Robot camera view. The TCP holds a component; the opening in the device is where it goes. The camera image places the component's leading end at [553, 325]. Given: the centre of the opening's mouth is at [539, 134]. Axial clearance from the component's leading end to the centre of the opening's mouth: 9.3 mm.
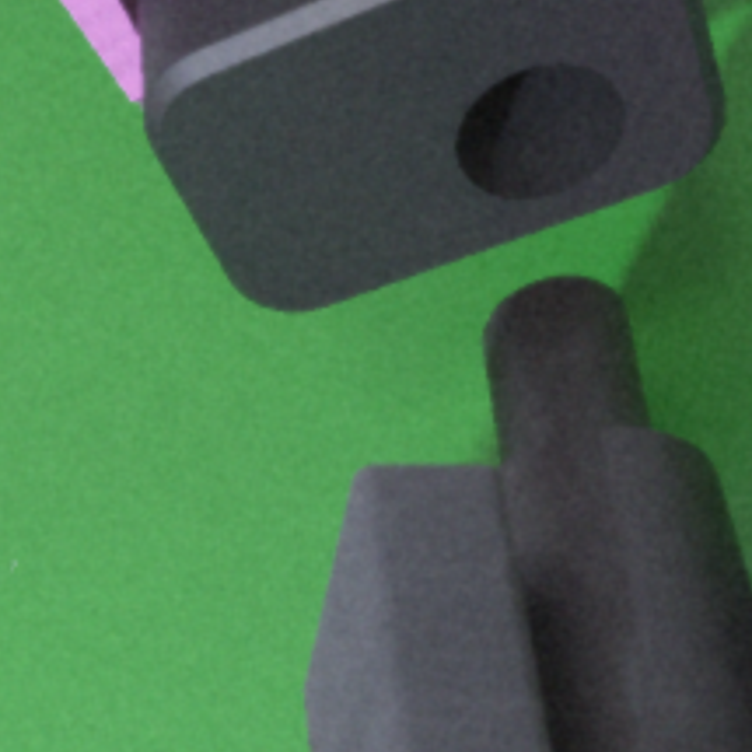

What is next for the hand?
Shift the component 0.0015 m to the right and 0.0095 m toward the viewer. Then push it straight in.
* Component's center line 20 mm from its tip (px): [593, 542]
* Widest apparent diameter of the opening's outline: 176 px
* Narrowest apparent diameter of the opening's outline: 128 px
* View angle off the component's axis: 48°
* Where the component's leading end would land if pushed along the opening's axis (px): [536, 234]
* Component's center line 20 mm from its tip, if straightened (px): [593, 542]
